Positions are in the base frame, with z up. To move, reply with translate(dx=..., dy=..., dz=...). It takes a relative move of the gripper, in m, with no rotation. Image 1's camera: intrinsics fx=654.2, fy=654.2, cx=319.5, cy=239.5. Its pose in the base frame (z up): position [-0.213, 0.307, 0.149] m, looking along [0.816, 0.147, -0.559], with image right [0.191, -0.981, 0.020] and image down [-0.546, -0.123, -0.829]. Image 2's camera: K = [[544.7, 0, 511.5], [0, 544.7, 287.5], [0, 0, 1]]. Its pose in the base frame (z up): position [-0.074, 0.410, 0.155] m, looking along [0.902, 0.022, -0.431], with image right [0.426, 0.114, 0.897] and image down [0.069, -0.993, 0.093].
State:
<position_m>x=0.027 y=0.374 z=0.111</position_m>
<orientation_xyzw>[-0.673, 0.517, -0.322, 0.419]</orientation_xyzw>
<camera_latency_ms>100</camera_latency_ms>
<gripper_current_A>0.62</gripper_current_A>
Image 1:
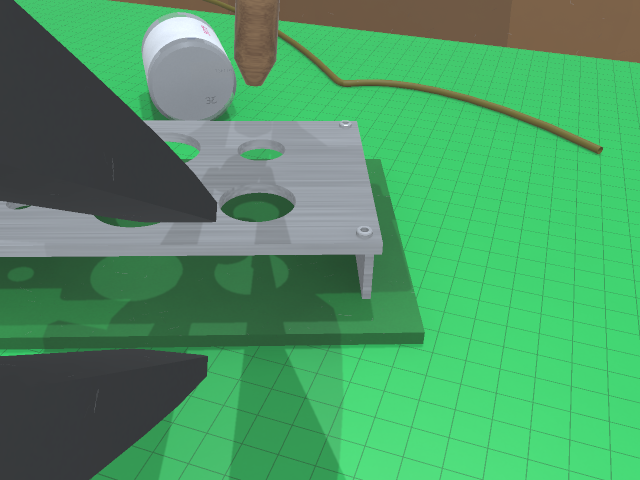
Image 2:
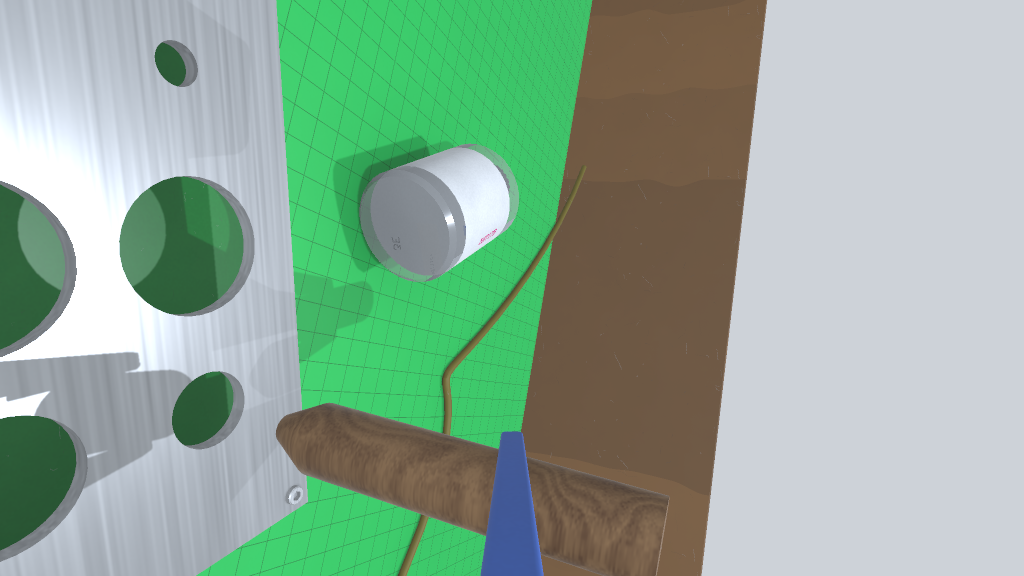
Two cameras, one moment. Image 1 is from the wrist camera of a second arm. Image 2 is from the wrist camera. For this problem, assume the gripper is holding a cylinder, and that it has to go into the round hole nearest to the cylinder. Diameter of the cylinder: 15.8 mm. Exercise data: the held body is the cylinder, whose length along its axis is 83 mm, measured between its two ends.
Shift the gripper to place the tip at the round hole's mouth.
translate(dx=0.002, dy=-0.001, dz=-0.028)
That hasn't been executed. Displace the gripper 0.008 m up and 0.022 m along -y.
translate(dx=0.000, dy=-0.022, dz=0.008)
